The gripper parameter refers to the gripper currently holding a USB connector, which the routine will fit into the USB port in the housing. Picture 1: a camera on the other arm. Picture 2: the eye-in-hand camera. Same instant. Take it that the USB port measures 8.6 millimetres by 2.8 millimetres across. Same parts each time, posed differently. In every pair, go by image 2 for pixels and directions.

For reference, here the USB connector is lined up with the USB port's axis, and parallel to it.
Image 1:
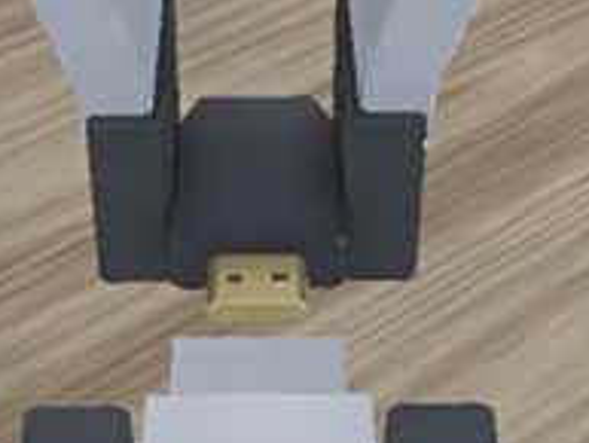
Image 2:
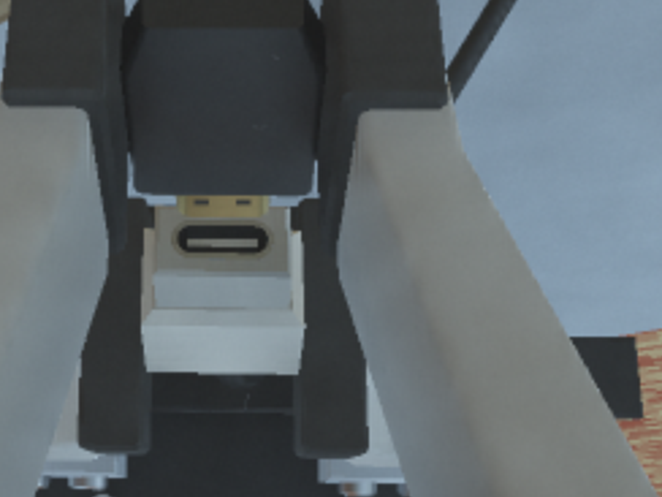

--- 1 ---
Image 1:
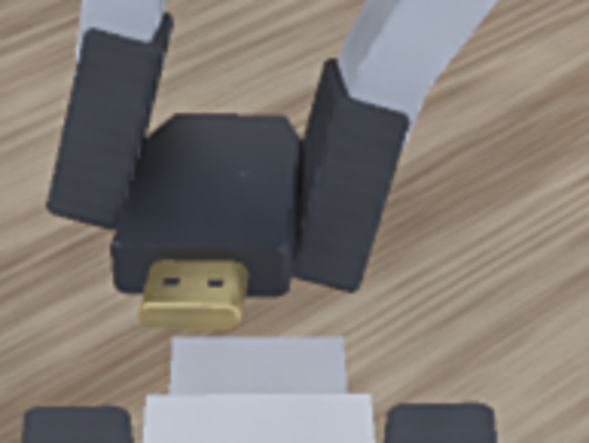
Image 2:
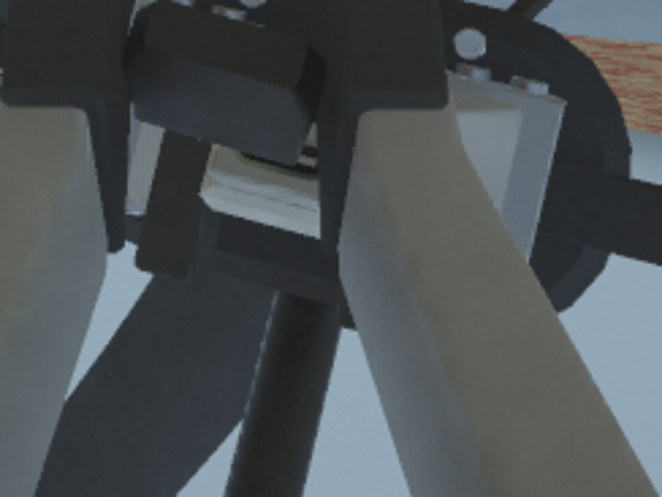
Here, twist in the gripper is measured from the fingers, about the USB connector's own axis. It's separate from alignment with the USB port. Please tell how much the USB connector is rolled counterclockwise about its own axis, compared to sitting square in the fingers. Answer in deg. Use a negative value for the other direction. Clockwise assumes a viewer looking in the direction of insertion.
-16
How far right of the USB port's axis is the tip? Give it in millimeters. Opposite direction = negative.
-5.4
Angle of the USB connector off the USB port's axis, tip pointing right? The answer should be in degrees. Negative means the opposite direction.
-6
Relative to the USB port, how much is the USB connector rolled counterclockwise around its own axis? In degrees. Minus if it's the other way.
-1
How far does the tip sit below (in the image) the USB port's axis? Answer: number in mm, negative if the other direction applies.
-1.1
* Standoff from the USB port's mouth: 6.6 mm

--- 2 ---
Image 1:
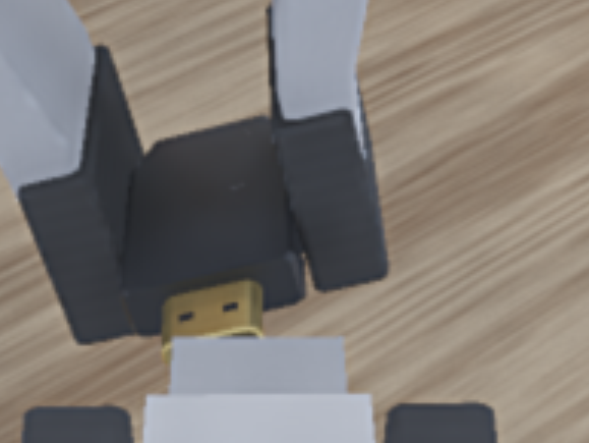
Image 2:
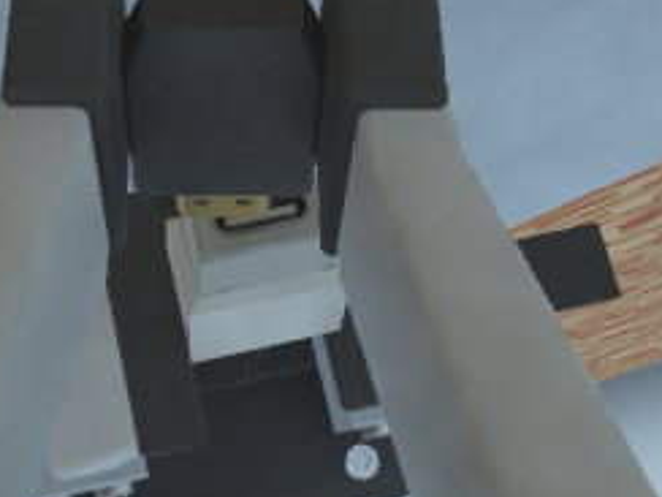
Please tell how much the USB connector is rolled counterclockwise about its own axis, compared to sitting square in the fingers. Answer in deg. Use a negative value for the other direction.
0
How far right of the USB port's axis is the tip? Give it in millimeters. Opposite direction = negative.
-3.5
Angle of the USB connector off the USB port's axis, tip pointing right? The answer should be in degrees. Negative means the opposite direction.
+1
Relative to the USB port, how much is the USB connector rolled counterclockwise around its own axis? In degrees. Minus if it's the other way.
-14
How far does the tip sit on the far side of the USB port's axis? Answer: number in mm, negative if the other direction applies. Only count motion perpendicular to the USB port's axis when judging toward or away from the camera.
-1.0
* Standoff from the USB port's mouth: 3.1 mm
